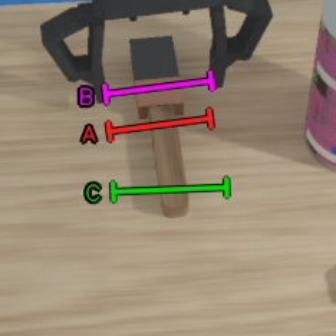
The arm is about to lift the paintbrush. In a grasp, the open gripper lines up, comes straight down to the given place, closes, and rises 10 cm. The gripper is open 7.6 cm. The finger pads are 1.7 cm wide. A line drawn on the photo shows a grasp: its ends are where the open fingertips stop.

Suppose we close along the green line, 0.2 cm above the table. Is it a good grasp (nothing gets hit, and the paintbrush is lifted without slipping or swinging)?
Yes
